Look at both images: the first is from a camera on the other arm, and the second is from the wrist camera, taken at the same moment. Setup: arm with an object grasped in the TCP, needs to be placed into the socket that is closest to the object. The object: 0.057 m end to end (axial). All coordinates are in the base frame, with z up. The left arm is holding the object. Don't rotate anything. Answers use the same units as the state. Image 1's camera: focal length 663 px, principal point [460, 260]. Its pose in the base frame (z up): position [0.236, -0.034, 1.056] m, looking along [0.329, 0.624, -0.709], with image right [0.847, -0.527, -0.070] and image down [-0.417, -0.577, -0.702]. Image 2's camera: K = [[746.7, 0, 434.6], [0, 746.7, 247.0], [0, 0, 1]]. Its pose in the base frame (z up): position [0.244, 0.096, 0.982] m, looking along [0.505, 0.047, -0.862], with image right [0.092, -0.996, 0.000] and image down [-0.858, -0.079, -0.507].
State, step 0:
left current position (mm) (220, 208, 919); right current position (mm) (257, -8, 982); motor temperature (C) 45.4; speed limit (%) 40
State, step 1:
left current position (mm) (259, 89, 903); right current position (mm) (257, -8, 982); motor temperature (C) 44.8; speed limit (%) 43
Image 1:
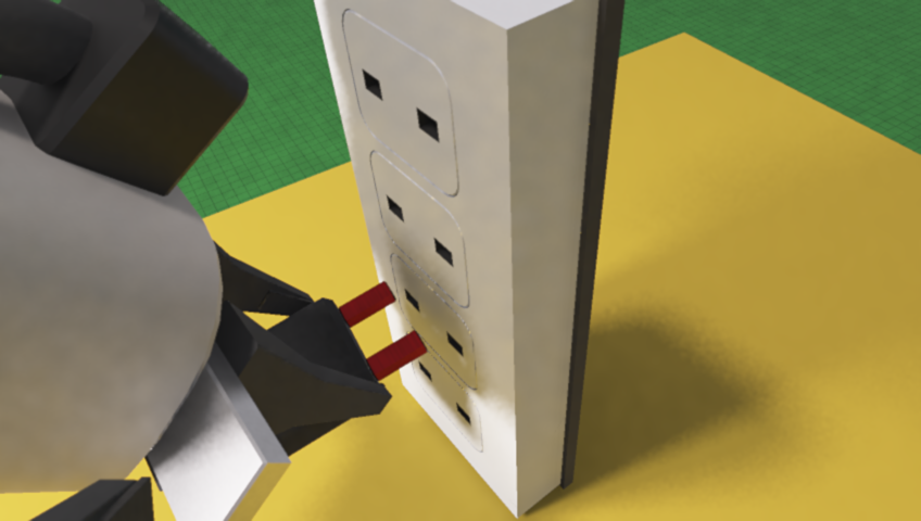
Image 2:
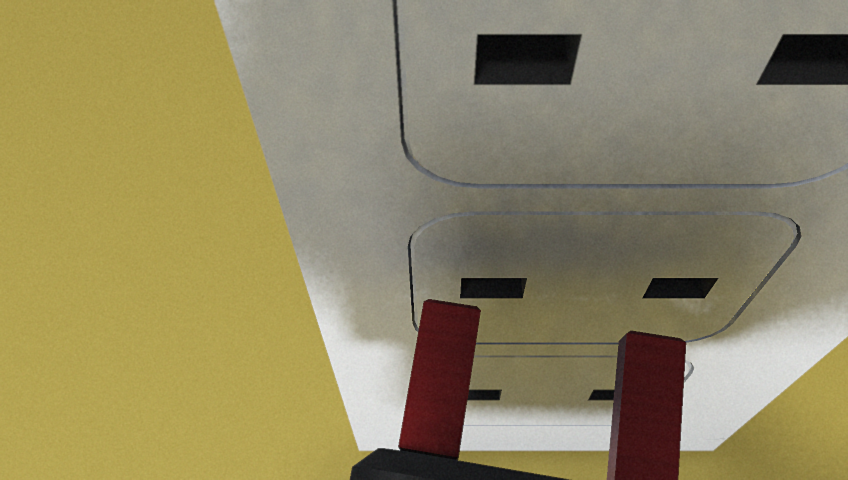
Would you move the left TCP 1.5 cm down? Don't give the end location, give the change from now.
(0, 0, -15)
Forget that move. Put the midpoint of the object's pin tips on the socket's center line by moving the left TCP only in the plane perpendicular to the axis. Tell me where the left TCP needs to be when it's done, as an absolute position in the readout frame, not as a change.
(259, 84, 900)
